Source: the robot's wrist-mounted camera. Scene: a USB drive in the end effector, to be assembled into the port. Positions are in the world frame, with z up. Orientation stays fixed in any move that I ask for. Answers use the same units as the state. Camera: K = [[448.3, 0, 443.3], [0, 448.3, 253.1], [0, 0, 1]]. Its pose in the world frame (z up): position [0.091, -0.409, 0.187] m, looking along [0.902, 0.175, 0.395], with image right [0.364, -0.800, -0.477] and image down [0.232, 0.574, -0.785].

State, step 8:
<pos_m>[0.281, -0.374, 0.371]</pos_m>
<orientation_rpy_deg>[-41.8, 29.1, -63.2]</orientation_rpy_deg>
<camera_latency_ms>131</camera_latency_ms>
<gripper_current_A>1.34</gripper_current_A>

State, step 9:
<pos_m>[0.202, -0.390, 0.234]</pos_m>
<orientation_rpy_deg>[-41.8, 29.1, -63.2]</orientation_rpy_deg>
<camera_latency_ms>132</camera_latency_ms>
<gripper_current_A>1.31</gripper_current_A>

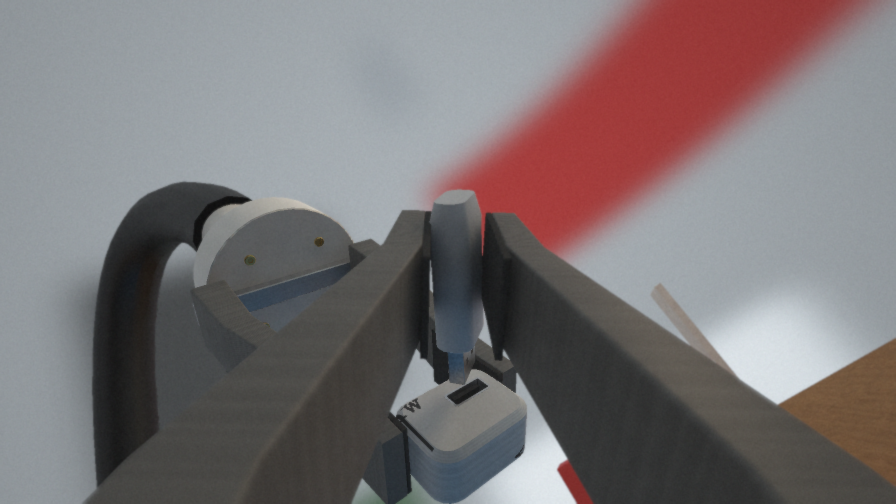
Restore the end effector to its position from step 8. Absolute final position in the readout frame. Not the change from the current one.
[0.281, -0.374, 0.371]
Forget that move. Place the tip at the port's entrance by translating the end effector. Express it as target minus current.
[0.004, 0.003, -0.005]
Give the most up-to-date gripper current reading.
1.31 A
